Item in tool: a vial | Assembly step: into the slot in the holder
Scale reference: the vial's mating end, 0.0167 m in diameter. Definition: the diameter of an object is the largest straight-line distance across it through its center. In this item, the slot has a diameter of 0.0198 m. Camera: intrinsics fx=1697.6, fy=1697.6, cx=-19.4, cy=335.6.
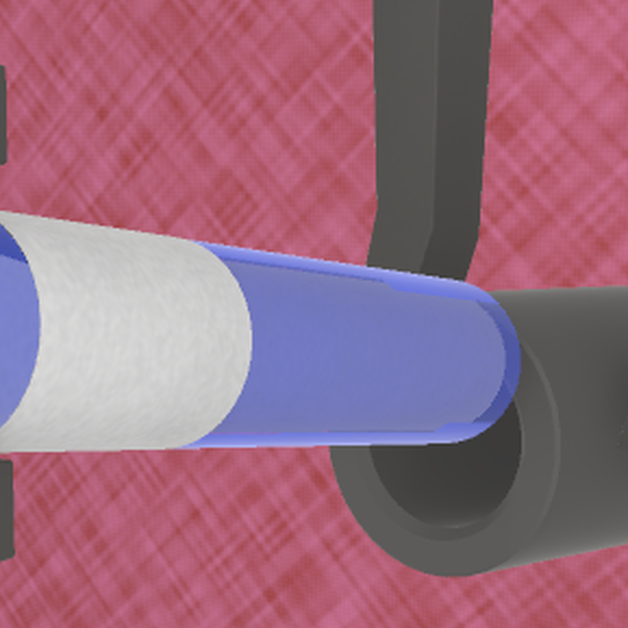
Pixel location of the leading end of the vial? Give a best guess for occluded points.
x=445, y=361

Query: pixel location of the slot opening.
x=433, y=435

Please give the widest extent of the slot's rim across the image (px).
188 px

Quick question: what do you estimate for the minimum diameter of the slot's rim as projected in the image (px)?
151 px

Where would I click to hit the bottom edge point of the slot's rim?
x=444, y=529

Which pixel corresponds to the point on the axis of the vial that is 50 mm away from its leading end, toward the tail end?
x=171, y=343

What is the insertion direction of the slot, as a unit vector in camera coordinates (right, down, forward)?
[0.79, -0.04, 0.61]

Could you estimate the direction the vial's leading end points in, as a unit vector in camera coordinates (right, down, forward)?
[0.64, 0.04, 0.76]

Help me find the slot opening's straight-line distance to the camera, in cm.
18.5 cm

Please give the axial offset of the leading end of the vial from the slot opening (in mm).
3 mm

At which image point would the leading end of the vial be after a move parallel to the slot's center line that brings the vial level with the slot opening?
x=465, y=359

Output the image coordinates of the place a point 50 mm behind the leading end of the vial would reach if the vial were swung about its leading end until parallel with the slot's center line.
x=72, y=390

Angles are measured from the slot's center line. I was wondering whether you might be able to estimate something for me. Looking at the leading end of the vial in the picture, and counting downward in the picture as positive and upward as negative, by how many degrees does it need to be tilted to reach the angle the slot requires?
-3°

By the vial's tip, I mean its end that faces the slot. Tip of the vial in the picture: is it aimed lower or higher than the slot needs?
lower

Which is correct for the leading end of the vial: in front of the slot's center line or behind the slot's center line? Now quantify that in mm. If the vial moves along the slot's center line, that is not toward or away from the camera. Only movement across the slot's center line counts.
In front, 5 mm

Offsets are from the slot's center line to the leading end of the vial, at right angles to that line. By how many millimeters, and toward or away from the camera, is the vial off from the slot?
5 mm toward the camera.

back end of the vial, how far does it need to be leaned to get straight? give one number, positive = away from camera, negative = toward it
+13°

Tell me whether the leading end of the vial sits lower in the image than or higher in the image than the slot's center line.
Higher

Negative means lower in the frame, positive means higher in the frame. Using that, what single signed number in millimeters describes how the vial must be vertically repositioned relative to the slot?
-7 mm
